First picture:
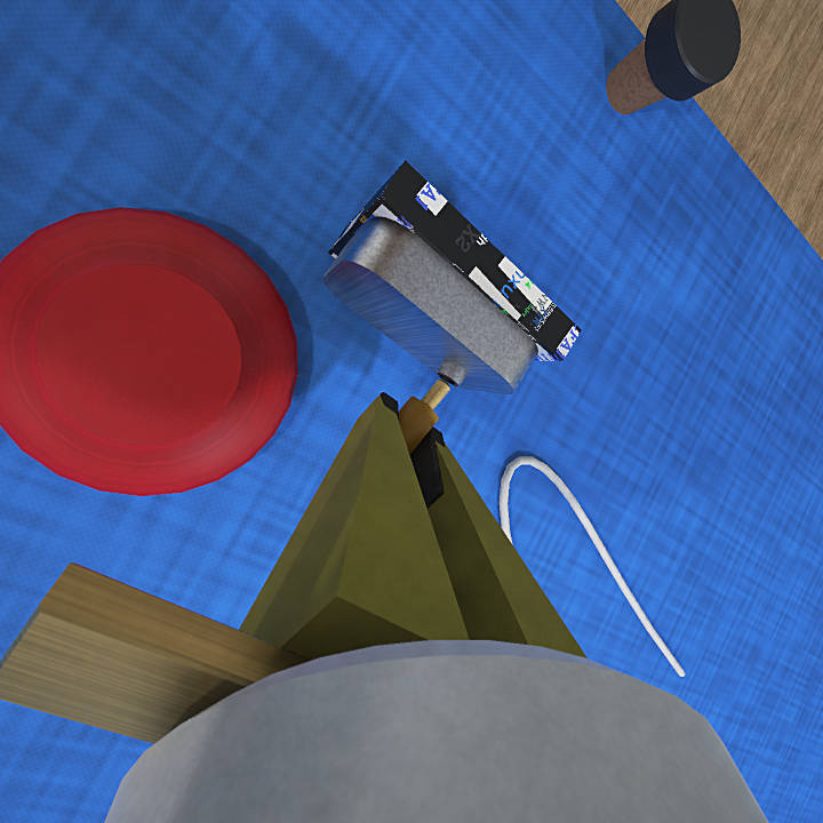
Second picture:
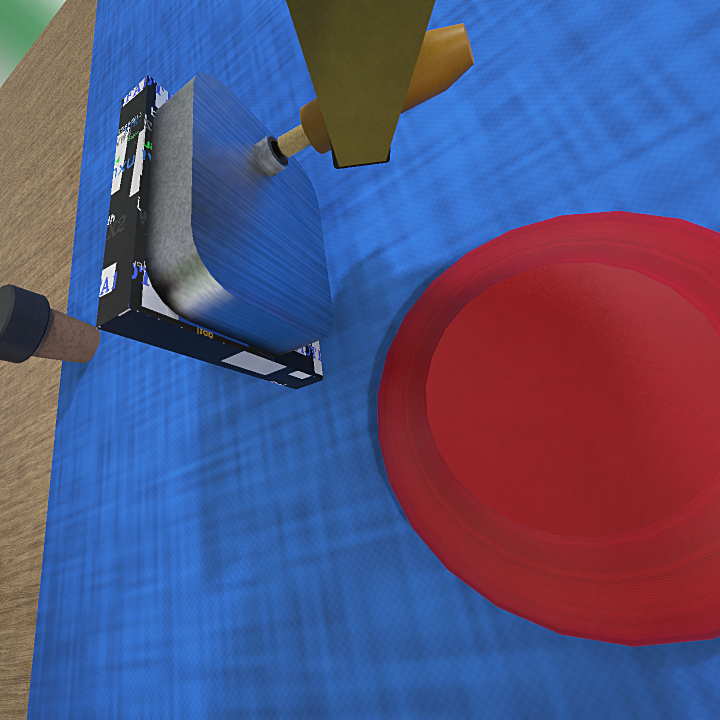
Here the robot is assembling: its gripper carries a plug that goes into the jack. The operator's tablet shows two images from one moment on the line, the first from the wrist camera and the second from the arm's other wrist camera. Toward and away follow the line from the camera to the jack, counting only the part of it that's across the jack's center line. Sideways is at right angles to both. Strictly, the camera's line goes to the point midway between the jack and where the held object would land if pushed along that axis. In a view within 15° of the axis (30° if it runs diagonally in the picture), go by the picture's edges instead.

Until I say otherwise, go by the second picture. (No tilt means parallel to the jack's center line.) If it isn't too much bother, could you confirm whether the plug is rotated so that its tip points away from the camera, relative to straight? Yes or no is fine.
Yes
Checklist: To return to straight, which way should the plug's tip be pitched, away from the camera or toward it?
The tip should be pitched 6.1° toward the camera.
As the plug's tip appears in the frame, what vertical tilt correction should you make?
Tip tilted down
